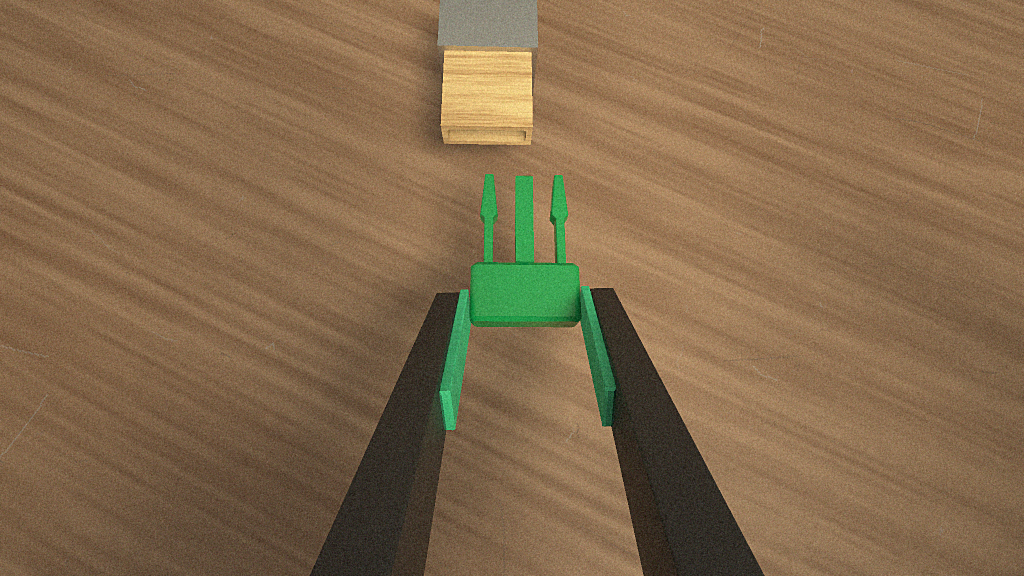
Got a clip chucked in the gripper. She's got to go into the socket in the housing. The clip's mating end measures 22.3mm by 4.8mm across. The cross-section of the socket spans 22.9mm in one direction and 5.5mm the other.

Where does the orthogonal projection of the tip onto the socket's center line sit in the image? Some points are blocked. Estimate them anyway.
(486, 198)

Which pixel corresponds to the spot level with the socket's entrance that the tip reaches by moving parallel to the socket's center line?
(522, 112)

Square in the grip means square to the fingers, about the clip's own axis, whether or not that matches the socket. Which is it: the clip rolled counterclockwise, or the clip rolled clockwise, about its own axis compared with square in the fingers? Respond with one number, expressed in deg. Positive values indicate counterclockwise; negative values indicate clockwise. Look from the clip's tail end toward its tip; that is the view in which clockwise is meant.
-4

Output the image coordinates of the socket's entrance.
(487, 135)

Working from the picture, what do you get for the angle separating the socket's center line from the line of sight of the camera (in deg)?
55

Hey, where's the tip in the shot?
(523, 179)

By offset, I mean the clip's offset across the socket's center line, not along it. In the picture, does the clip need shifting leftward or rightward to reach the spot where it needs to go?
It needs shifting leftward.

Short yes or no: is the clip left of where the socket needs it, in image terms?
No

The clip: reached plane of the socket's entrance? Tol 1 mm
no

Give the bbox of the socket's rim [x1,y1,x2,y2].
[447, 129, 526, 141]

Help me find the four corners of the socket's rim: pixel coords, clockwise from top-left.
(447, 129), (526, 130), (525, 141), (449, 140)

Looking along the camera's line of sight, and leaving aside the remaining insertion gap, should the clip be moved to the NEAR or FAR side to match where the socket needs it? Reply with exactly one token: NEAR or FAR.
FAR

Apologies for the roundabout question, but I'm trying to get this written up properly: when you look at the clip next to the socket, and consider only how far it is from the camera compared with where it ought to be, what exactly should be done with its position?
Move it farther from the camera

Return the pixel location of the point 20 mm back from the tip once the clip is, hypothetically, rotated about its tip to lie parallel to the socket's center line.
(524, 250)
